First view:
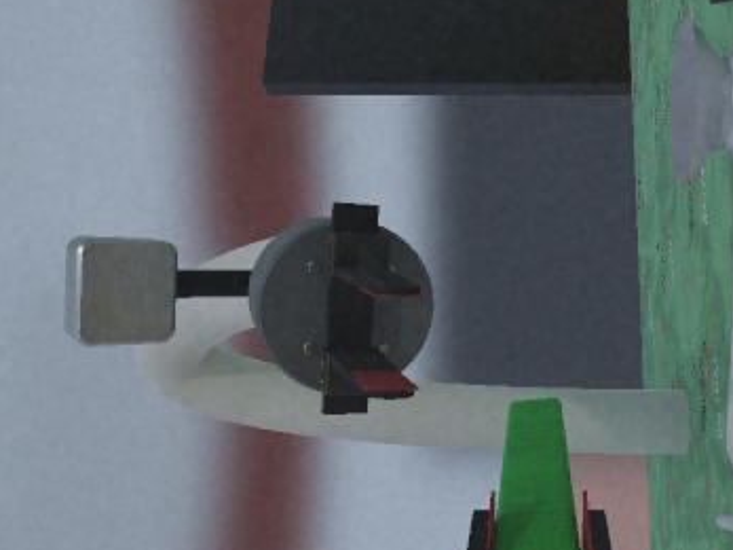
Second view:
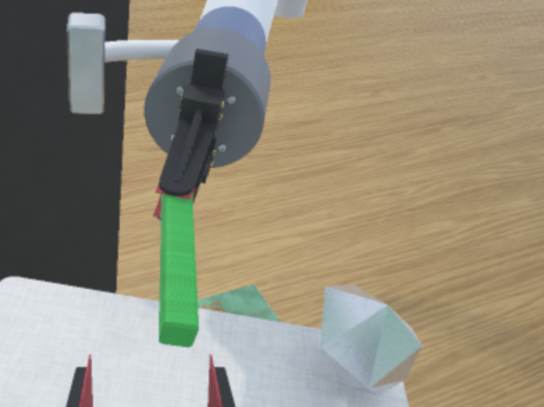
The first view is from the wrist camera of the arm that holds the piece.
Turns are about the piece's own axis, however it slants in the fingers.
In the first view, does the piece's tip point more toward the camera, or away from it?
away
